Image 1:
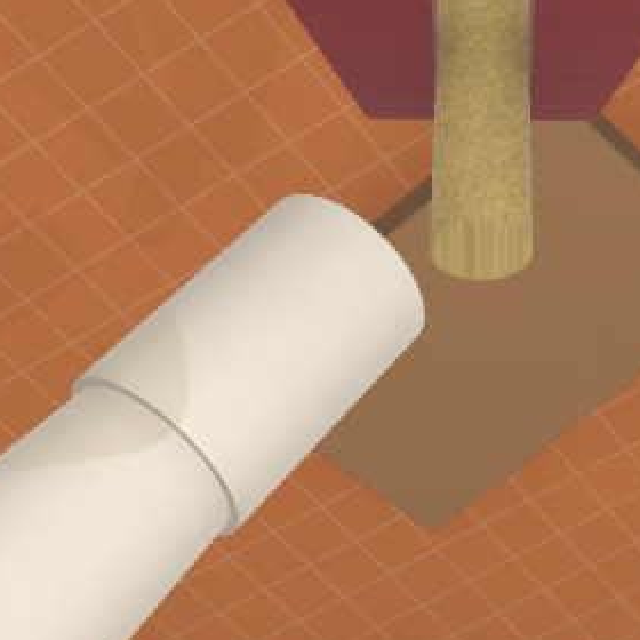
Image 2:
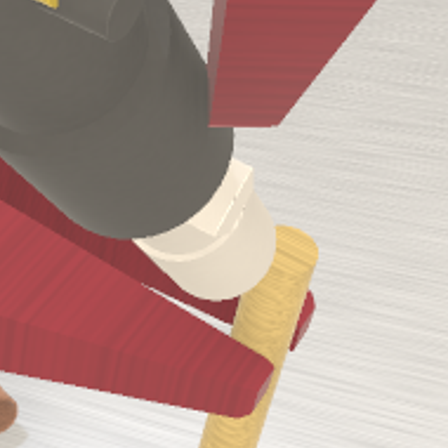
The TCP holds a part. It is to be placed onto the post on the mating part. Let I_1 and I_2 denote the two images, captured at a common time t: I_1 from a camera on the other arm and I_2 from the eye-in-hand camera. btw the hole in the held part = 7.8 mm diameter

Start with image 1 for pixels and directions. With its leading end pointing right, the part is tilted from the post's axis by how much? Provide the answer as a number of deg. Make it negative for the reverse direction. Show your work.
Leading end at [350, 268]
20 mm back along its center line: [131, 480]
If it were straight, that would be at [328, 548]
The difference has a component of 202.6 px left
At about 17.44 px/mm, that's 202.6 / 17.44 = 11.6 mm
Its tail end leans asin(11.6 / 20) = 35° that way, so its leading end points right
So: 35
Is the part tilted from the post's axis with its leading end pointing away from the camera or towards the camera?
Away
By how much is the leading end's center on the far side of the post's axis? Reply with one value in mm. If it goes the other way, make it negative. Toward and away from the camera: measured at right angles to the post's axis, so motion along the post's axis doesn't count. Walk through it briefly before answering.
Image 1: leading end at [350, 268], post at [481, 251]
Image 2: leading end at [219, 243], post at [287, 248]
Let g be the gap along the axis, d the offset away from image 1's camera, and s the offset to the right in image 1
s ≈ -9.2 mm
In image 1 it looks 1.1 mm out along the axis: 0.83 g + 0.56 d + 0.03 s = 1.1
In image 2 it looks -7.4 mm across the axis (right is positive): 0.96 d + 0.29 s = -7.4
Solving: g = 5.0 mm, d = -4.9 mm
So: -4.9
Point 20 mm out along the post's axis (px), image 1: [479, 504]
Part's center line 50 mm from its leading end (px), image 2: [90, 86]
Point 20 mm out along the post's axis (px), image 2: [324, 124]
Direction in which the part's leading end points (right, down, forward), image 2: [0.20, 0.32, 0.93]
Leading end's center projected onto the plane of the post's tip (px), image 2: [211, 273]
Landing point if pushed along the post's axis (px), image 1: [354, 208]
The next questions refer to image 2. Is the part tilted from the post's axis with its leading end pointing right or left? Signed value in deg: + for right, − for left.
14
